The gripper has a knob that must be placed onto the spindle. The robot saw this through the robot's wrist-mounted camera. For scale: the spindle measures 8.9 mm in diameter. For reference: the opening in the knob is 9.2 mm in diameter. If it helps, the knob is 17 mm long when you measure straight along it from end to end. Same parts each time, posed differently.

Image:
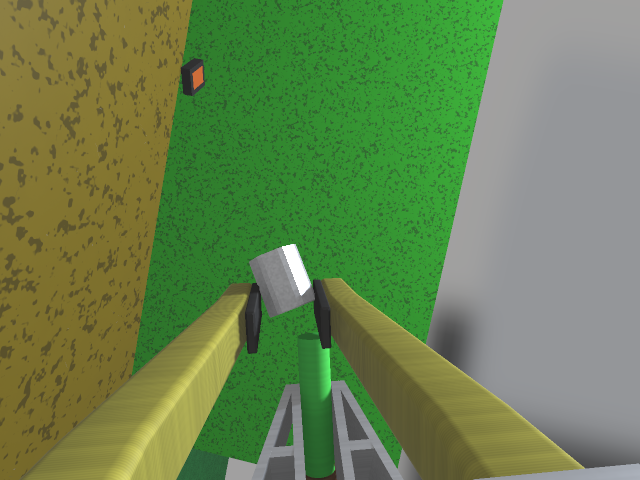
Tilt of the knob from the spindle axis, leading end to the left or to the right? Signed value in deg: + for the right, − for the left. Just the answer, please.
19
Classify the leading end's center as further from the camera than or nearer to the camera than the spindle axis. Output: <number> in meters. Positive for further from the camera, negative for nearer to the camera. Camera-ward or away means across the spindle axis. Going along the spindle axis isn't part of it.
0.0044
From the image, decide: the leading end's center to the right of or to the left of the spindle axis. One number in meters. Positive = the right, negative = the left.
-0.0052
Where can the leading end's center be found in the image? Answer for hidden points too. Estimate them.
[293, 308]
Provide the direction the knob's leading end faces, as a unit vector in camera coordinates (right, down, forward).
[0.37, 0.92, -0.11]

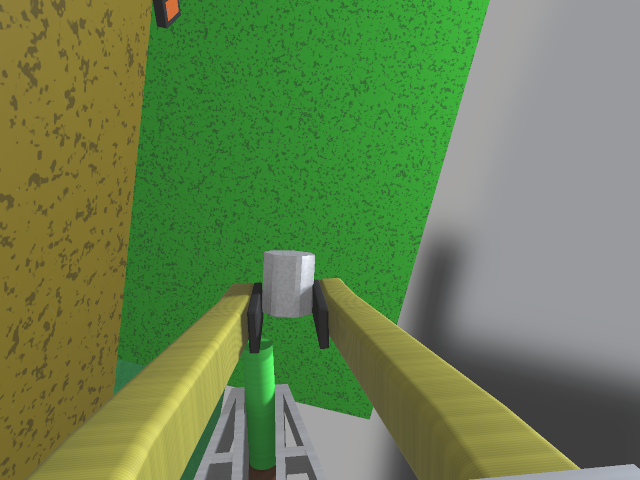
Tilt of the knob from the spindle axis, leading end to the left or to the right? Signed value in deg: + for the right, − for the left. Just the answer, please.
-6
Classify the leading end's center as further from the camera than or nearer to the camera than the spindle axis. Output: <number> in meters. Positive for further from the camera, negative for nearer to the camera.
0.0010
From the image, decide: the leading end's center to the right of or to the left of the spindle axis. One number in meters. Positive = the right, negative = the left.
0.0091
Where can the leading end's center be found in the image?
[286, 311]
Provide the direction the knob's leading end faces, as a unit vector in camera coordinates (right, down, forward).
[-0.06, 1.00, 0.07]
